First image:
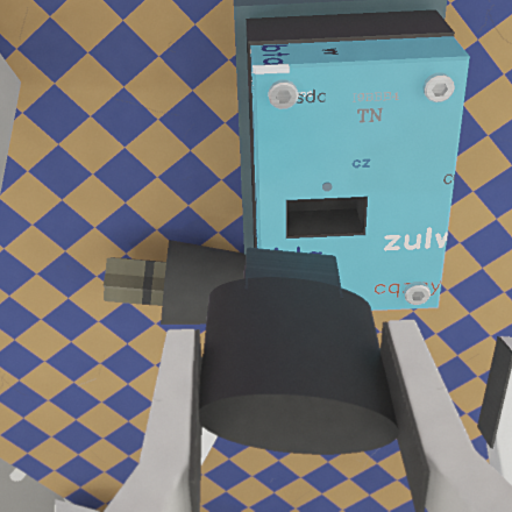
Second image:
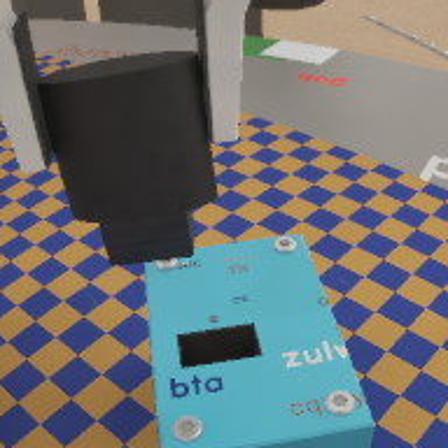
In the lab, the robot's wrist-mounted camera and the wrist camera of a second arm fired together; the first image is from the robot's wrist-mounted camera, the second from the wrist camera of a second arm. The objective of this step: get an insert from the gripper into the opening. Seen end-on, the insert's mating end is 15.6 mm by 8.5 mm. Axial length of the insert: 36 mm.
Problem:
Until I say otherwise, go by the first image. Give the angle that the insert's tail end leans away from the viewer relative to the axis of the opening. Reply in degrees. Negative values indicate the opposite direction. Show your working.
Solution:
If it were straight, the insert would be seen about 38° from end-on
It's seen about 34° from end-on
Its tail end leans 38 - 34 = 4° toward the viewer, so its tip points away from the viewer
Answer: -4
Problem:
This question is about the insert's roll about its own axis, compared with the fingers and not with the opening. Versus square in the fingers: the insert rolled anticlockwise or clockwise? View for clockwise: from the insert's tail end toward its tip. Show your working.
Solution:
Across its tip, its midline runs from (246, 266) to (330, 274)
Square in the fingers, that would run from (246, 271) to (330, 269)
So it's rolled about 7° clockwise
Answer: clockwise
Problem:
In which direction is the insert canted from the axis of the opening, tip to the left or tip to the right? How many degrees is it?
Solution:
right, 2°
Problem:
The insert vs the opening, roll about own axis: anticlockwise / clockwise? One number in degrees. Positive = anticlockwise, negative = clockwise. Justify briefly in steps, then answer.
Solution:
Across its tip, its midline runs from (246, 266) to (330, 274)
Matched to the opening, that would run from (246, 271) to (330, 269)
So it's rolled about 7° clockwise
Answer: -7
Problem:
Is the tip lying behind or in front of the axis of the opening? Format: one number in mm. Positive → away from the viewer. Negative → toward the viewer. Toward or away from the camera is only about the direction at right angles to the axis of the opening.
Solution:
-6.5
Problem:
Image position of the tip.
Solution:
(288, 270)
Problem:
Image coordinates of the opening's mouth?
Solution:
(326, 217)
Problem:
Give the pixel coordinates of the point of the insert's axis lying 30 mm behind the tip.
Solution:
(295, 392)
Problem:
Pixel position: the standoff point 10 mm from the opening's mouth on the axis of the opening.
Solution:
(332, 246)
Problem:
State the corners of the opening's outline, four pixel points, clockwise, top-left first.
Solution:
(287, 201), (366, 197), (364, 233), (287, 237)
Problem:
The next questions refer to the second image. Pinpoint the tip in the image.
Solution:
(154, 249)
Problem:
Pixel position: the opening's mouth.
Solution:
(218, 345)
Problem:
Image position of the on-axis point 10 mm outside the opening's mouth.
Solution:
(214, 310)
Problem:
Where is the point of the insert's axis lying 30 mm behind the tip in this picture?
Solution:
(121, 100)
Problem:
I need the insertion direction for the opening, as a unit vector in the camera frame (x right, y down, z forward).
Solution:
[0.01, 0.68, 0.73]
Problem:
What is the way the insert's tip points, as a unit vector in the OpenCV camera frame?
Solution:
[0.07, 0.72, 0.69]
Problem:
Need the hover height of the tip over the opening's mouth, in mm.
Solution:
23.4 mm
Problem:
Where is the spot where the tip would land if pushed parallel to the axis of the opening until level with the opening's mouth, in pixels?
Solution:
(170, 334)
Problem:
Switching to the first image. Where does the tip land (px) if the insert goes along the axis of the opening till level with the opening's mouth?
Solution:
(279, 199)
